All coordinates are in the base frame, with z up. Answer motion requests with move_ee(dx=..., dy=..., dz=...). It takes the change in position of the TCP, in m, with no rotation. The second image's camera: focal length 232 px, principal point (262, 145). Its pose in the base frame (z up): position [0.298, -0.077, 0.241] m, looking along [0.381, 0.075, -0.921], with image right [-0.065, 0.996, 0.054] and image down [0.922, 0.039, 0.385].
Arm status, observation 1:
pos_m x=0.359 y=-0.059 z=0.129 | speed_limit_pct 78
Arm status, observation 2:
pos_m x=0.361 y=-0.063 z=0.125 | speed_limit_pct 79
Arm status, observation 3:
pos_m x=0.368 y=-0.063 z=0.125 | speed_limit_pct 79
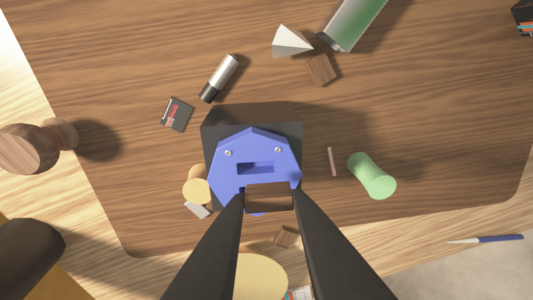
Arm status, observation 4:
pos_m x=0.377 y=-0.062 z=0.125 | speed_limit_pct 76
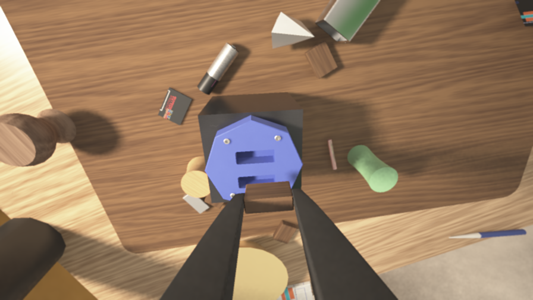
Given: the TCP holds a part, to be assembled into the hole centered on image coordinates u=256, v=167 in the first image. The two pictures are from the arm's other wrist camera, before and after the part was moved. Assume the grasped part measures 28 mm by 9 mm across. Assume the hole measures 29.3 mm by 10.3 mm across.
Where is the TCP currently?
x=0.377 y=-0.062 z=0.125
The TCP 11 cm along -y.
move_ee(dx=0.000, dy=-0.110, dz=0.000)
